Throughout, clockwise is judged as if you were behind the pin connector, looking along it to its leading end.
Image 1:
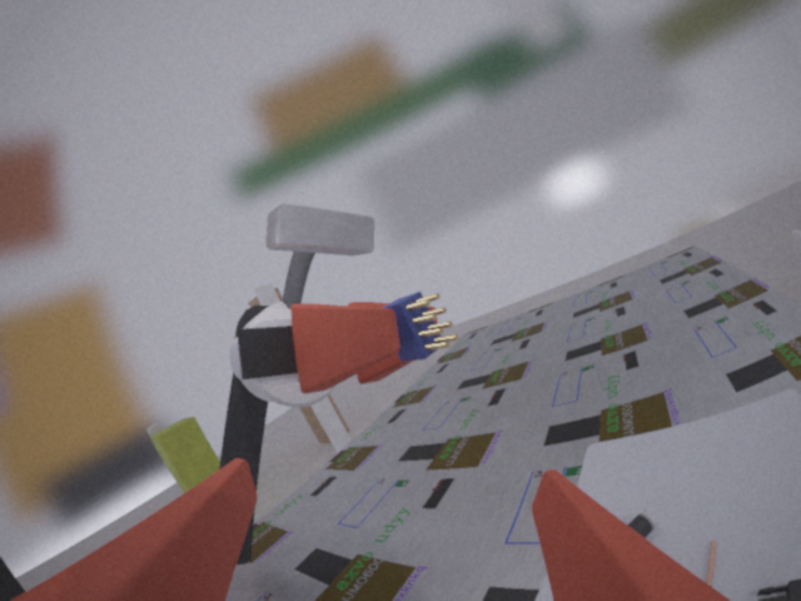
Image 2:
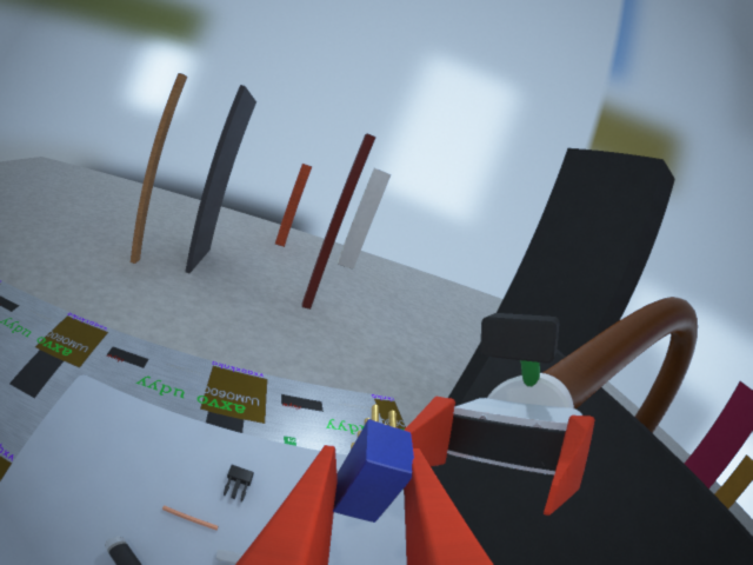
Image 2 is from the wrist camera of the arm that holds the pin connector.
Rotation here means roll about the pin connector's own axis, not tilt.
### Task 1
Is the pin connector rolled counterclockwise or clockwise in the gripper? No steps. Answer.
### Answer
Clockwise
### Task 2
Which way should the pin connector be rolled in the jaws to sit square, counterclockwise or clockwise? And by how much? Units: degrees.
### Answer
Counterclockwise, 22 deg
